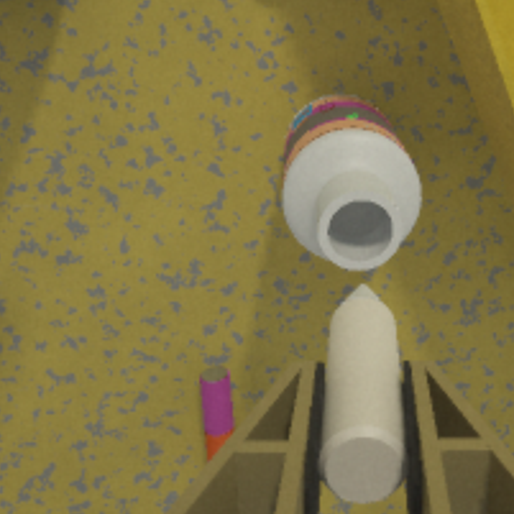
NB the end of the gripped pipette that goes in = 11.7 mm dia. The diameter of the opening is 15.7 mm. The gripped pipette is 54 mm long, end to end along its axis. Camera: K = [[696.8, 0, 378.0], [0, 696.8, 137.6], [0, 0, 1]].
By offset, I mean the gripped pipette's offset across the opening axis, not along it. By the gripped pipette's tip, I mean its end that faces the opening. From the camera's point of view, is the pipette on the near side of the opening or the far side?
The far side.
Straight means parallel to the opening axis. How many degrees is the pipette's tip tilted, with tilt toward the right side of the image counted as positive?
5°
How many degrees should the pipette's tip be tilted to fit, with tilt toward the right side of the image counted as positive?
-5°
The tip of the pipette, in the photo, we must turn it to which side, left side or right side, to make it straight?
left
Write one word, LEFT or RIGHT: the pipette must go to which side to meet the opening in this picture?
RIGHT
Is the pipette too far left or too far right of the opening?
left
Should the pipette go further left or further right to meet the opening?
right
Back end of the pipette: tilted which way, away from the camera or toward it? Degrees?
Toward the camera, 2°
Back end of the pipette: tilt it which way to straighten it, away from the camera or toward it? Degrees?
Away from the camera, 2°
